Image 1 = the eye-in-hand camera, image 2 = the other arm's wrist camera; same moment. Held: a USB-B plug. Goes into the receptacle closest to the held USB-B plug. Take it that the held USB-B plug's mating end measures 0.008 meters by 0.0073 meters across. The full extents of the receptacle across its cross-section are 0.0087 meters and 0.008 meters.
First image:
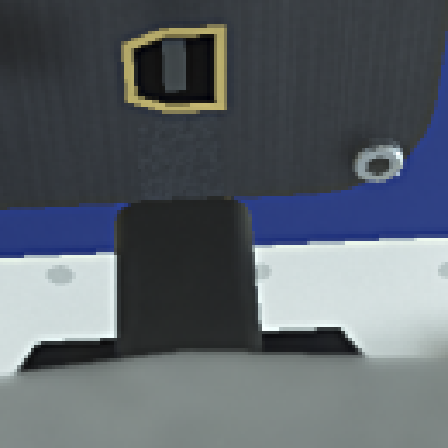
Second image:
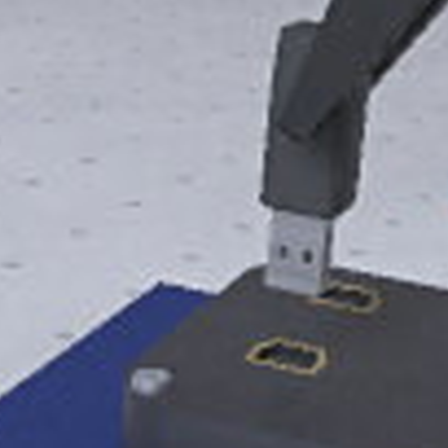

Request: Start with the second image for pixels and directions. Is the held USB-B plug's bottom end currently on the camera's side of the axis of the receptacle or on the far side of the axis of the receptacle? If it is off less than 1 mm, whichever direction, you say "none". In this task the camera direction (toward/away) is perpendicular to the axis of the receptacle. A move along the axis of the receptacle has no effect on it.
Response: none

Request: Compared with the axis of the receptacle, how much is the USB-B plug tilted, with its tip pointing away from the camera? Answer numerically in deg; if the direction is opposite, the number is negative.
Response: +0.1
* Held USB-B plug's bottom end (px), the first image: (178, 146)
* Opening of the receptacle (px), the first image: (174, 71)
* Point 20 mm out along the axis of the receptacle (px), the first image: (182, 221)
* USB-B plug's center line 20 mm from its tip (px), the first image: (187, 313)
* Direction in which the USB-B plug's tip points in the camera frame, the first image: [-0.05, -0.79, 0.61]
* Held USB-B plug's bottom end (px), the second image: (299, 285)
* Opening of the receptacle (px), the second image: (289, 355)
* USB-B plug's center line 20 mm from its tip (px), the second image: (313, 149)
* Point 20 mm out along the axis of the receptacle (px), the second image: (303, 223)
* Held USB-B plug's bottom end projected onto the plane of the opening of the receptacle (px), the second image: (291, 356)
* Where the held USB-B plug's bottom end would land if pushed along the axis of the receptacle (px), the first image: (174, 68)
